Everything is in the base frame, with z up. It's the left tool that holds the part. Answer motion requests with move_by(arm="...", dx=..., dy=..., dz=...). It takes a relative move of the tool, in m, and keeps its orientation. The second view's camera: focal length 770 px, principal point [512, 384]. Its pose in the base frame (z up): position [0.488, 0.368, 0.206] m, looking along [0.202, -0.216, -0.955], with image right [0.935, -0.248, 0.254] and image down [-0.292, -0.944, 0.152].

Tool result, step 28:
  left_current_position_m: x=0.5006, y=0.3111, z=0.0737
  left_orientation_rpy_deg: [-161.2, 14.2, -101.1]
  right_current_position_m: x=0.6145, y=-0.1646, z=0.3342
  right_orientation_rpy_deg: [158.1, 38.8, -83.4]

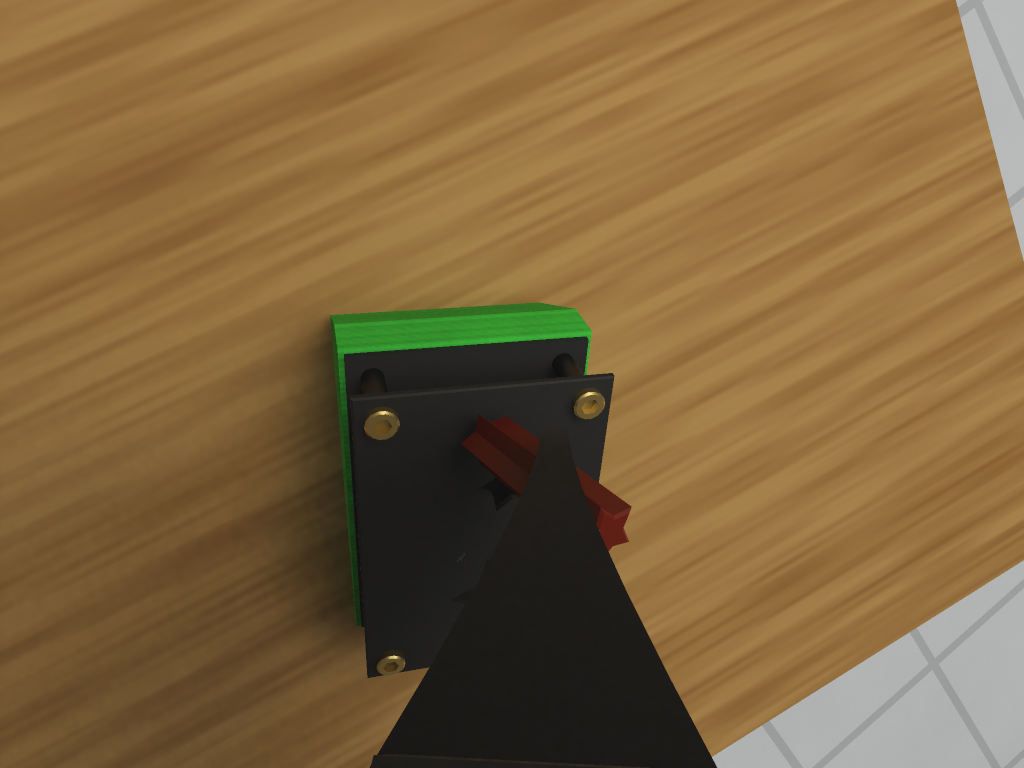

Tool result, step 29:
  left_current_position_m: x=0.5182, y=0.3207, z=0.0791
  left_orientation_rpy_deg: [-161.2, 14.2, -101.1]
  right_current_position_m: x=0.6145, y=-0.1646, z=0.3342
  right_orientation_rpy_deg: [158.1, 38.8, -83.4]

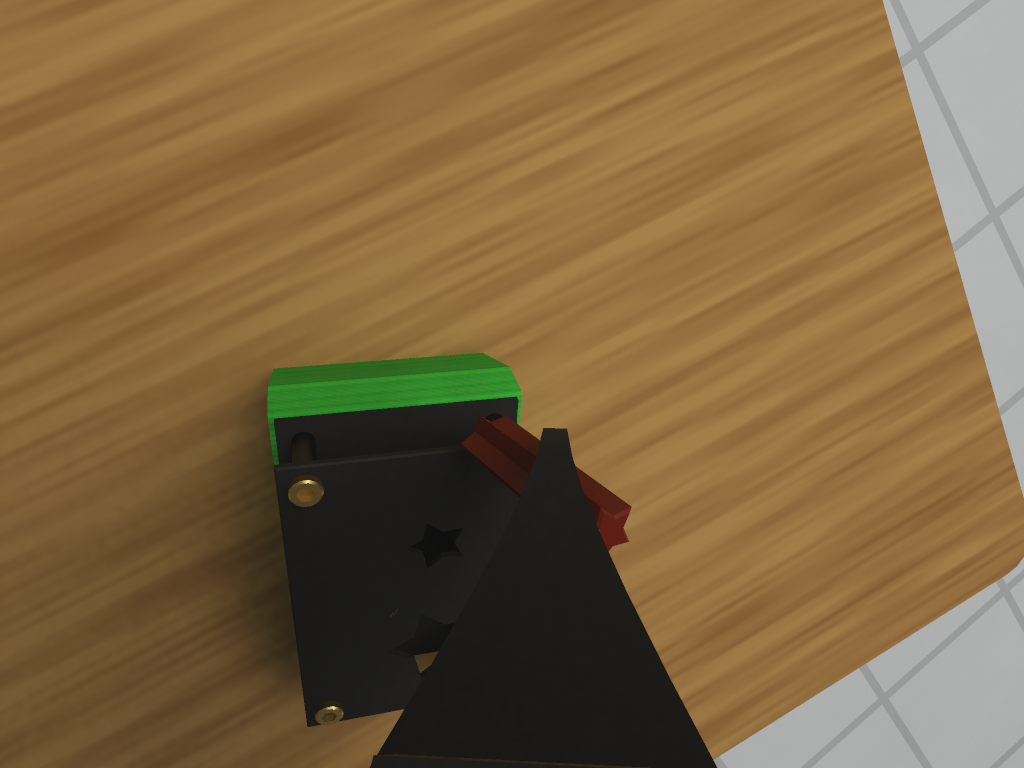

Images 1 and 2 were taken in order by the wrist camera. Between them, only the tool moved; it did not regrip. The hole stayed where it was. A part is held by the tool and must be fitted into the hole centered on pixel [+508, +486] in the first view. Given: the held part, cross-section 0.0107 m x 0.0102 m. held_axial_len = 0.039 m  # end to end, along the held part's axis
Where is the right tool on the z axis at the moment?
0.3342
